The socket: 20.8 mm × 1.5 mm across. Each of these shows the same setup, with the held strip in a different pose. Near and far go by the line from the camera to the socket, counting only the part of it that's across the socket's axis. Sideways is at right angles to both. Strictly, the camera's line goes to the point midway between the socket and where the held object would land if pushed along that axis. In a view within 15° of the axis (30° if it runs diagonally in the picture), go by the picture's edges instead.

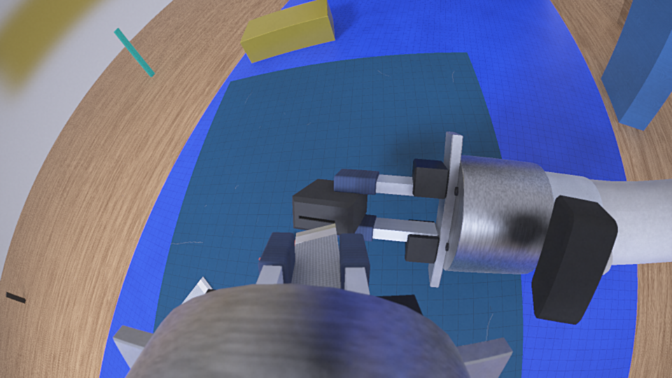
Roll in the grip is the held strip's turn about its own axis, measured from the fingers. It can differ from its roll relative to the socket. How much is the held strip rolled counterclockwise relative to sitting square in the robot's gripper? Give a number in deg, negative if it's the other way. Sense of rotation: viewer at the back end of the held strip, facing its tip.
15
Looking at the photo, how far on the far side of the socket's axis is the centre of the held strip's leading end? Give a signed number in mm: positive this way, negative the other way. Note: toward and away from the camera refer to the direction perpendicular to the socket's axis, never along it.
-3
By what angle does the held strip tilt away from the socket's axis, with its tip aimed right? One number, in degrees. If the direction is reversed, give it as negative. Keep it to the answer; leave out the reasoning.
-19
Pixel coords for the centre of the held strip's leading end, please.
(315, 229)
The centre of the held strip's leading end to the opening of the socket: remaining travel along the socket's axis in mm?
13 mm

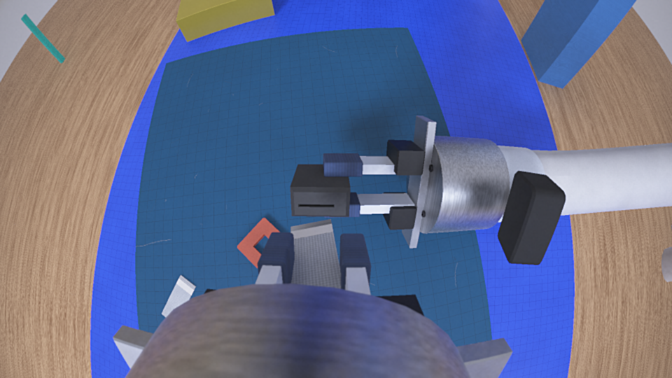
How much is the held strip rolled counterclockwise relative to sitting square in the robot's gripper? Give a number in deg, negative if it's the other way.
10
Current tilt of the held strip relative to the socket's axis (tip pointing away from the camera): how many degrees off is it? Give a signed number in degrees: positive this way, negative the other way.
-4
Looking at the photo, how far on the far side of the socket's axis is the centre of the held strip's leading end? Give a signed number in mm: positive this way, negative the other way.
-5
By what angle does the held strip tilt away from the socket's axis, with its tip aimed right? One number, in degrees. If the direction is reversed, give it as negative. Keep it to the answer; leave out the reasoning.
-7
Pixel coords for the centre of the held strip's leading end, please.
(310, 223)
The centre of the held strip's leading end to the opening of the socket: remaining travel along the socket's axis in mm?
28 mm

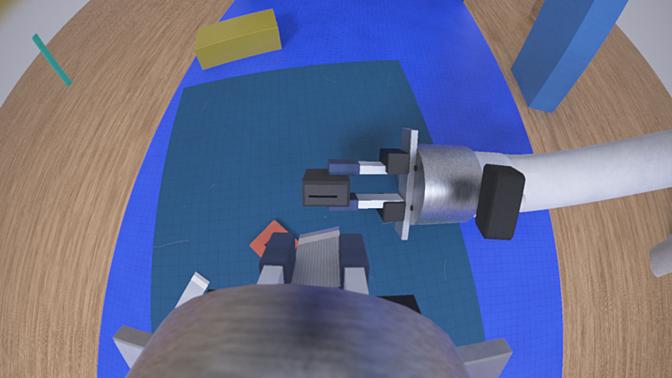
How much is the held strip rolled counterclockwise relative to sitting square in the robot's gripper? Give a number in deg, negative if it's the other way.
14
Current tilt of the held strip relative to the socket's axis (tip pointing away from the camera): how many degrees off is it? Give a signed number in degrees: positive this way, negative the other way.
-1
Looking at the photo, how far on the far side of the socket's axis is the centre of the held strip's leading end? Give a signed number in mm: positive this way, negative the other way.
-4
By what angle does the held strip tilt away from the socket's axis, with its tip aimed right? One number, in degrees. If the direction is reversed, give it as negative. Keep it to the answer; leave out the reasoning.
-1
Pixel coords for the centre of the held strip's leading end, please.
(319, 231)
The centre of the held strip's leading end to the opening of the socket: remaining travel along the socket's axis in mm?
67 mm

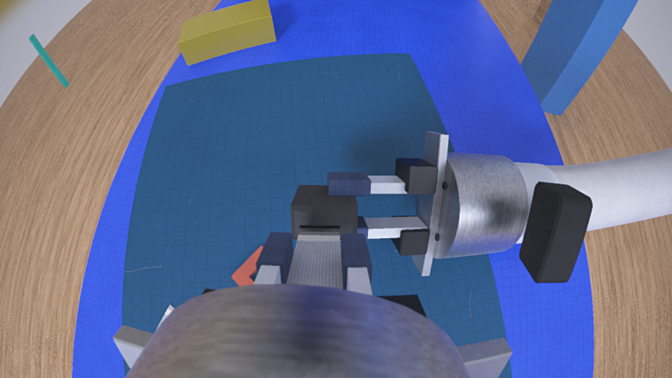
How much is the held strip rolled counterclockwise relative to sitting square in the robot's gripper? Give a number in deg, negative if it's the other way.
0
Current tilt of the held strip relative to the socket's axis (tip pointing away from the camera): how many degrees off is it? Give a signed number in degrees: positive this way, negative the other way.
0
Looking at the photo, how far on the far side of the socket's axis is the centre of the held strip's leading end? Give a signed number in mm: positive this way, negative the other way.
0
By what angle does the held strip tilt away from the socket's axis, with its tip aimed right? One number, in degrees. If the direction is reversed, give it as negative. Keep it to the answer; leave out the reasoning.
0
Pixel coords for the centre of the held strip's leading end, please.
(319, 232)
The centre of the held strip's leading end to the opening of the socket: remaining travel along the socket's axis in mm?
7 mm

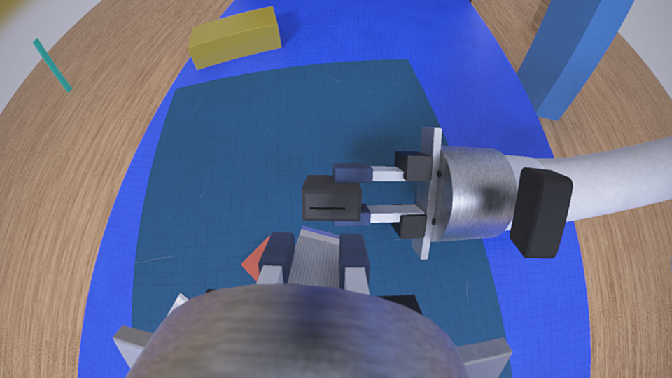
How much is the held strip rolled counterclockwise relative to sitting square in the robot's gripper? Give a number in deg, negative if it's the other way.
-14
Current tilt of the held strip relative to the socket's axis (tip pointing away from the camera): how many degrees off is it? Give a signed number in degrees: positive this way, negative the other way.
-4
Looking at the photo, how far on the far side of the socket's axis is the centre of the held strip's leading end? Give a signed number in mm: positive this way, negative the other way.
4
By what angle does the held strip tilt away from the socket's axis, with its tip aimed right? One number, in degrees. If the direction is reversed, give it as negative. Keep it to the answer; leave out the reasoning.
3
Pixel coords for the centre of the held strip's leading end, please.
(321, 231)
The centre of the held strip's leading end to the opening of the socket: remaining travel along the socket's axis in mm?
26 mm

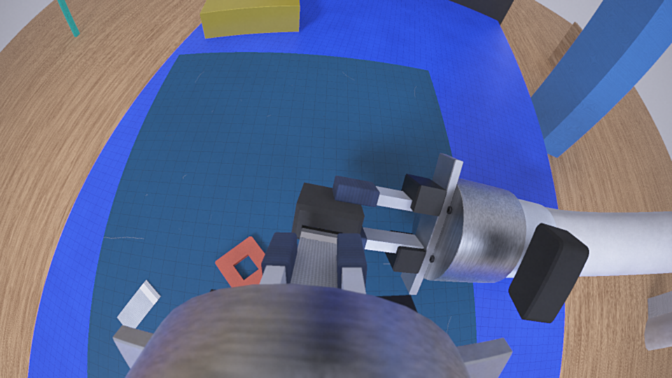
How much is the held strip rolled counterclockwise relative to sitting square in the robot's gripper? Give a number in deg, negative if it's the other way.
-11
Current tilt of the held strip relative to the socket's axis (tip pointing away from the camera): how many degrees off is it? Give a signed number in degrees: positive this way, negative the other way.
0
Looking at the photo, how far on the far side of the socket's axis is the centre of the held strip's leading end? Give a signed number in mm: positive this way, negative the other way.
0
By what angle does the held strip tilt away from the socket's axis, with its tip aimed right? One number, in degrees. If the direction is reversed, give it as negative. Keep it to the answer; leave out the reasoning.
0
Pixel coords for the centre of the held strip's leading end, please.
(321, 232)
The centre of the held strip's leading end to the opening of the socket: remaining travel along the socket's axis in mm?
2 mm

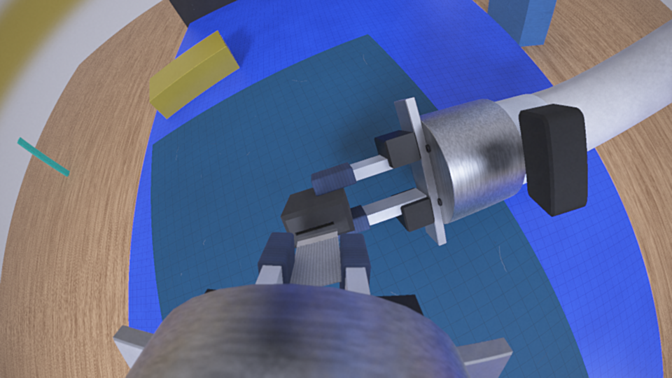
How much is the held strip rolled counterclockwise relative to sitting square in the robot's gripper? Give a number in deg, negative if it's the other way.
16
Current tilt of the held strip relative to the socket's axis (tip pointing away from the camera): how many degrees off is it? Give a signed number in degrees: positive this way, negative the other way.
1
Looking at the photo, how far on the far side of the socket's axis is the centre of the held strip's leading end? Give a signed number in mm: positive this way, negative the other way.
0
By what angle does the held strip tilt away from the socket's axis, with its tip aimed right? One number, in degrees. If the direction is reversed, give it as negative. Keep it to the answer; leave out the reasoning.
-1
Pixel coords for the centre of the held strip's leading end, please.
(317, 234)
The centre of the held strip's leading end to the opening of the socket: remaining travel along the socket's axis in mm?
6 mm

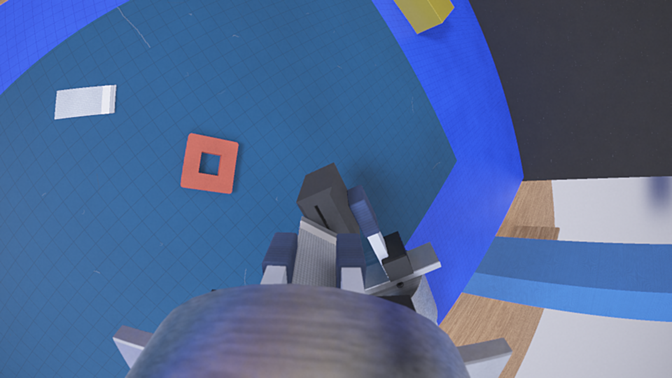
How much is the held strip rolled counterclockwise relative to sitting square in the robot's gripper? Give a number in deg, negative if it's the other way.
-31
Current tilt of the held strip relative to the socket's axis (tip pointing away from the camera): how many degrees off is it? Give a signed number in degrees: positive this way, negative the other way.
-4
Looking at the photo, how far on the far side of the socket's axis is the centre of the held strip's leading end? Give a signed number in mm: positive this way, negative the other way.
1
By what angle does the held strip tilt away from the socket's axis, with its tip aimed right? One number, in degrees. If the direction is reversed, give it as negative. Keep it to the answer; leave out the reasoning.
-2
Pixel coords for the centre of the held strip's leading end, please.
(319, 225)
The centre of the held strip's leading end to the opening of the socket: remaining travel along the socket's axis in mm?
1 mm
